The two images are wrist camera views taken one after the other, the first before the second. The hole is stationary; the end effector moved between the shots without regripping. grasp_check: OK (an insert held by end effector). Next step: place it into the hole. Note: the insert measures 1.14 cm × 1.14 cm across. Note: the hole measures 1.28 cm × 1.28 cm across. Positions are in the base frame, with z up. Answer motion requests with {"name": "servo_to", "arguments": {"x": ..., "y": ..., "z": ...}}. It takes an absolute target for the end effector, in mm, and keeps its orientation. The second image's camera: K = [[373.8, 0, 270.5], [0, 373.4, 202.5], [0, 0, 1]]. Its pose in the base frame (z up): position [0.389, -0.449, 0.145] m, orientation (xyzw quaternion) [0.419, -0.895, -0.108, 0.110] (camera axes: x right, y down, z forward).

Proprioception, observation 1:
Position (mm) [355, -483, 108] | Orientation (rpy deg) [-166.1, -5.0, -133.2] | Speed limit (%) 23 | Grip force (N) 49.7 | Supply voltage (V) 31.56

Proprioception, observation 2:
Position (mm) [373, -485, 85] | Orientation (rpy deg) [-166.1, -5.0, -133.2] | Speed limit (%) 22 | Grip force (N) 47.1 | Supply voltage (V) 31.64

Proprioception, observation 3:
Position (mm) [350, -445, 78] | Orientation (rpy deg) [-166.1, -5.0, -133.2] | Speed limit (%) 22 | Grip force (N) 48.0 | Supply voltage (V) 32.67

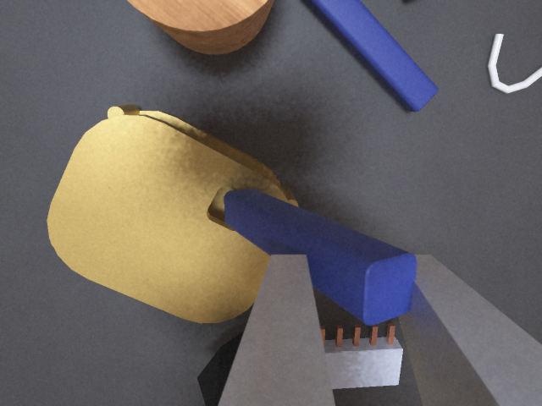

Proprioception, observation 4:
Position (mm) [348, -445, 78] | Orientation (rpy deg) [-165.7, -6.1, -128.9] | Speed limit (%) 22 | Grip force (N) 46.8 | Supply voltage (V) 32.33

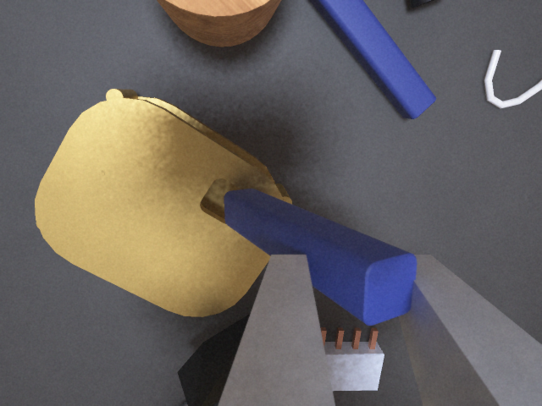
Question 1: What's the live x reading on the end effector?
348 mm

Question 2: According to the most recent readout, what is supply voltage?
32.33 V

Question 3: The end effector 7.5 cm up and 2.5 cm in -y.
{"name": "servo_to", "arguments": {"x": 348, "y": -470, "z": 153}}
